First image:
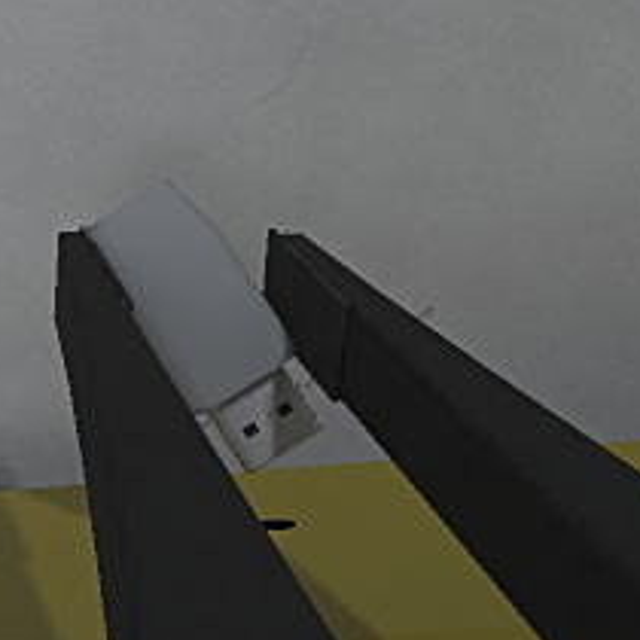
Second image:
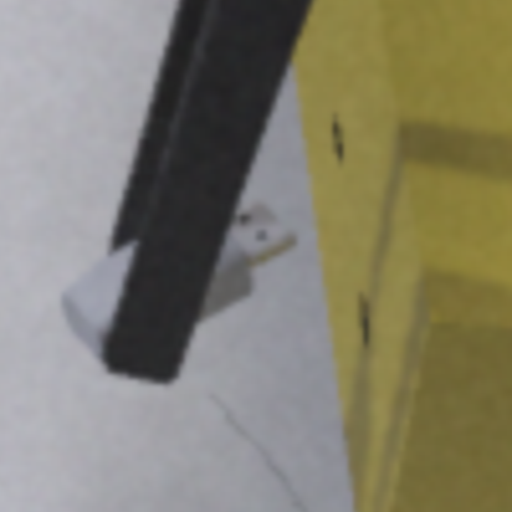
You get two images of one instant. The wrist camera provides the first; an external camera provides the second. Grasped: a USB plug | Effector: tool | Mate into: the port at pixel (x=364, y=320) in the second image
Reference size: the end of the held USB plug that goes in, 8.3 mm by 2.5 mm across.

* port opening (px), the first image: [251, 526]
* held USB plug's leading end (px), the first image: [285, 451]
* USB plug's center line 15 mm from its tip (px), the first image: [194, 311]
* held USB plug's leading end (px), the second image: [278, 222]
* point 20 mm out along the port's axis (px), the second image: [197, 308]
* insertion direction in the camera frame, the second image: [0.98, 0.09, 0.16]
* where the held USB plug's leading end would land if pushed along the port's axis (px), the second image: [382, 229]
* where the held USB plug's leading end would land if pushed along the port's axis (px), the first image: [291, 578]
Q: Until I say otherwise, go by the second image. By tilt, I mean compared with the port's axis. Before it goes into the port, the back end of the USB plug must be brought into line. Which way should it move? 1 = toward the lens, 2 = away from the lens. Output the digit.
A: 2
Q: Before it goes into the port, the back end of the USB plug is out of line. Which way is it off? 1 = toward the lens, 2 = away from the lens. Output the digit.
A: 1
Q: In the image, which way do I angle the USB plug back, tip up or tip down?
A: Tip down
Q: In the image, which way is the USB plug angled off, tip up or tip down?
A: Tip up
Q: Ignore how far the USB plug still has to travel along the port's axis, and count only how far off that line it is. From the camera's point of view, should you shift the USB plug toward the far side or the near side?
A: The far side
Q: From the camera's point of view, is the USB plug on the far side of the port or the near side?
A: The near side
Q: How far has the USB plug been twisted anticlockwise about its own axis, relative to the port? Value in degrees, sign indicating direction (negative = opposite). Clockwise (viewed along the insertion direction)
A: 1
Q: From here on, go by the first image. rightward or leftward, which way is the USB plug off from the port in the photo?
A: rightward
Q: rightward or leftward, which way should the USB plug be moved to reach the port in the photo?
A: leftward
